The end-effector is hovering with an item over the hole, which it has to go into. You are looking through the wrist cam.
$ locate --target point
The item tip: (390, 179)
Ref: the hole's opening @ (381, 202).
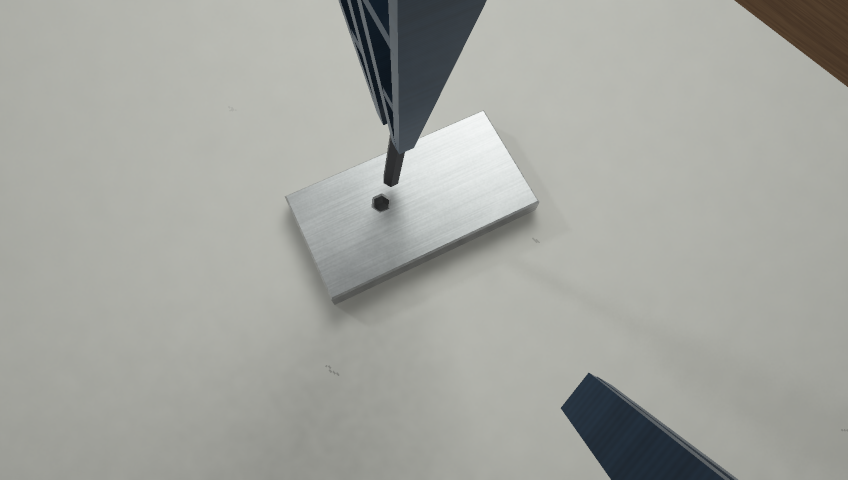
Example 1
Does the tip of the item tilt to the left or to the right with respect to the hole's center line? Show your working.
Tip at (390, 179)
20 mm back along its center line: (395, 153)
If it were straight, that would be at (387, 152)
The difference has a component of 7.9 px to the right
At about 3.29 px/mm, that's 7.9 / 3.29 = 2.4 mm
Its top leans asin(2.4 / 20) = 7° that way, so its tip points to the left
Final answer: left

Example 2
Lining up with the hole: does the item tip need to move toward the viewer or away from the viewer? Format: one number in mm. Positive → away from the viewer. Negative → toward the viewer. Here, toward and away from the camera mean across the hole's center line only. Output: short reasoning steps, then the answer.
Tip at (390, 179), hole at (381, 202)
Gap along the axis ≈ 5.4 mm
Pushed straight in, it lands at (391, 186)
Its miss has a component of 14.9 px away from the viewer
Scale that way ≈ 2.66 px/mm
Offset = 14.9 / 2.66 = 5.6 mm
Final answer: -5.6

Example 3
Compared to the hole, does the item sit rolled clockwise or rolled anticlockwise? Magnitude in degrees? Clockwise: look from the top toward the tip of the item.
anticlockwise, 5°

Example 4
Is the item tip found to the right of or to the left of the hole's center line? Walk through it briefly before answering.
Tip at (390, 179), hole at (381, 202)
Gap along the axis ≈ 5.4 mm
Pushed straight in, it lands at (391, 186)
Its miss has a component of 12.5 px to the right
Scale that way ≈ 2.9 px/mm
Offset = 12.5 / 2.9 = 4.3 mm
Final answer: right

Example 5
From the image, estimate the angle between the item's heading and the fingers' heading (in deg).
7°

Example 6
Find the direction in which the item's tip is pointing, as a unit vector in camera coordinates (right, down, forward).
[-0.13, 0.31, 0.94]
